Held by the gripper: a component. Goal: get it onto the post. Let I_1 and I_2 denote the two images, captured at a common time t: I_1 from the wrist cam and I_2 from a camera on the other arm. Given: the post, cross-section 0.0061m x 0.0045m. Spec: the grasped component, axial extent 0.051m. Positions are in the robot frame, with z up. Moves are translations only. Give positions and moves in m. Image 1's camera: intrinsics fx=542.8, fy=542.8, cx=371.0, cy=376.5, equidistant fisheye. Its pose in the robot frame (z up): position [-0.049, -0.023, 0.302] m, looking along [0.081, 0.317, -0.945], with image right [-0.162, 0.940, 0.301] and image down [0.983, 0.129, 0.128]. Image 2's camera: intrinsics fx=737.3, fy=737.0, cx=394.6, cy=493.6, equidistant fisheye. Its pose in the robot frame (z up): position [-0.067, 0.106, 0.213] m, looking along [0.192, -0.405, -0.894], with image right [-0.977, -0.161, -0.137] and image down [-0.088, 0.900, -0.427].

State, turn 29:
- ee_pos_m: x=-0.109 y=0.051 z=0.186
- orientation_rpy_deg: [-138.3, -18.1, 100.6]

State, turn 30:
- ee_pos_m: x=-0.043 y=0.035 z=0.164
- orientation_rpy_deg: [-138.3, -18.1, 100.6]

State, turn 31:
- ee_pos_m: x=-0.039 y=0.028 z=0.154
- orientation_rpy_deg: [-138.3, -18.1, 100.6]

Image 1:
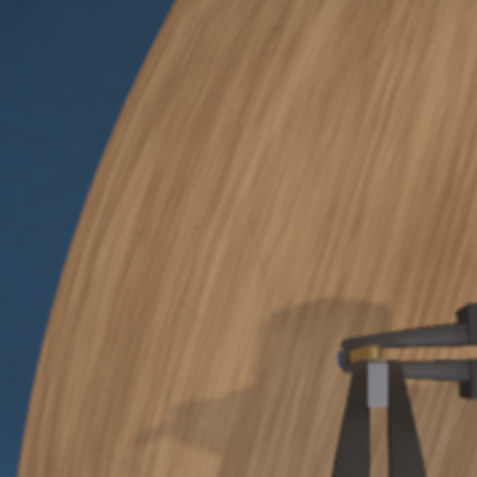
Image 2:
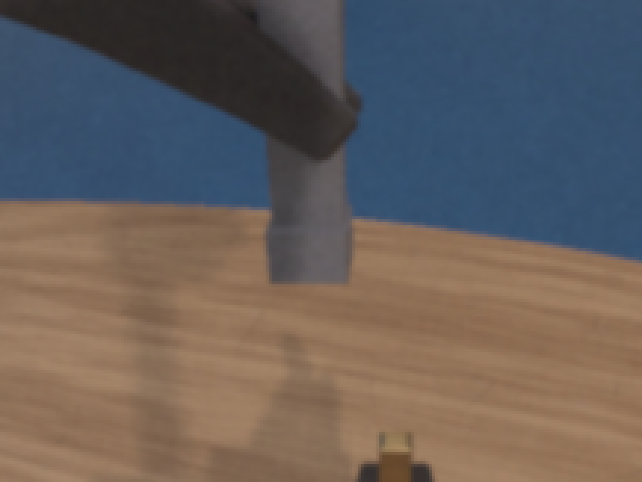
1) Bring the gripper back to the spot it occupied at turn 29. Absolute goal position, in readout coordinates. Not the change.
x=-0.109 y=0.051 z=0.186

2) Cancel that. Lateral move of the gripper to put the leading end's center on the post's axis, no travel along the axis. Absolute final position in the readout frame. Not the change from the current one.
x=-0.052 y=0.034 z=0.153
